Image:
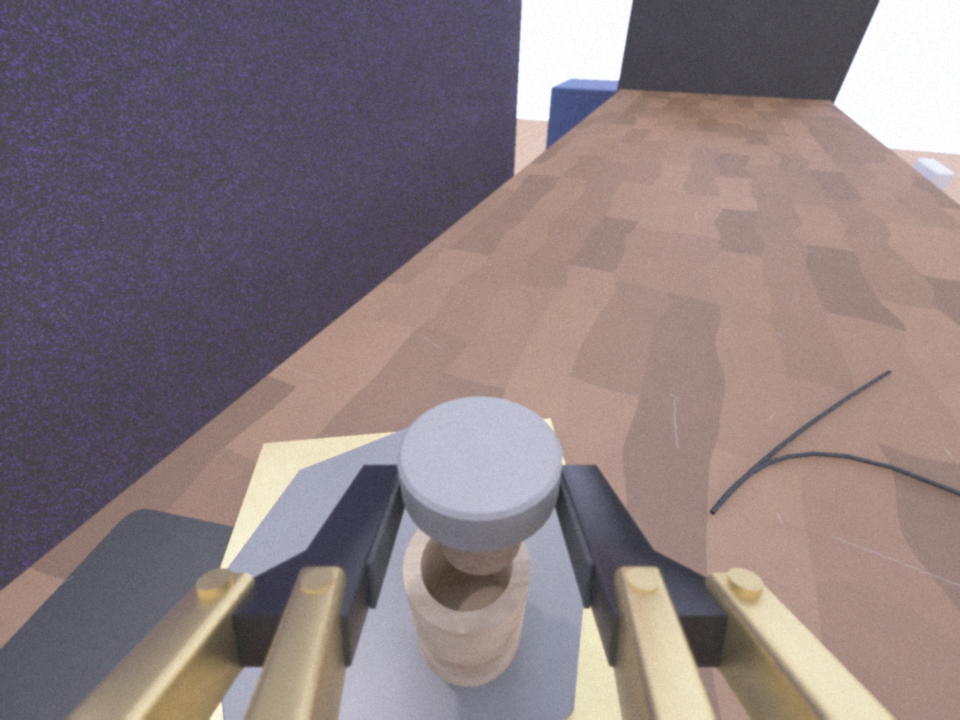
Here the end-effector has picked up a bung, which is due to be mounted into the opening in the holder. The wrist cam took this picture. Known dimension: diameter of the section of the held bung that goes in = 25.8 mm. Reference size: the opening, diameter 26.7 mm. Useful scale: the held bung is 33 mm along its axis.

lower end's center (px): [480, 535]
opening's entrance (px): [466, 562]
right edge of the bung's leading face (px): [520, 534]
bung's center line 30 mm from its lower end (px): [479, 455]
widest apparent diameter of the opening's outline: 93 px
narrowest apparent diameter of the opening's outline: 91 px
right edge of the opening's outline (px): [512, 560]
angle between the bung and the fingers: 69 degrees
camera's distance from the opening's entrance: 13.8 cm
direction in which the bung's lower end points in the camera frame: [0.00, 0.82, 0.57]
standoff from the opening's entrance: 17.0 mm
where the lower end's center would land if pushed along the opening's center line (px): [480, 566]
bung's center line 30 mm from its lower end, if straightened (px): [480, 463]
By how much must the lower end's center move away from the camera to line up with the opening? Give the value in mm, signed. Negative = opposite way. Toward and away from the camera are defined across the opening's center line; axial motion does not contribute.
1.4
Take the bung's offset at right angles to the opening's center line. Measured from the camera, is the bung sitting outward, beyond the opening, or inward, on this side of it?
Inward
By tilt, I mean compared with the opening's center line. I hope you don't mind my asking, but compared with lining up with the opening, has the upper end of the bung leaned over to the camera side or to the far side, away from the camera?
Far side
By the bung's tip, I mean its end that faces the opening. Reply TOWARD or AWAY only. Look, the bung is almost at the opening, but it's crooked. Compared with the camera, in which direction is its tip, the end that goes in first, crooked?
TOWARD
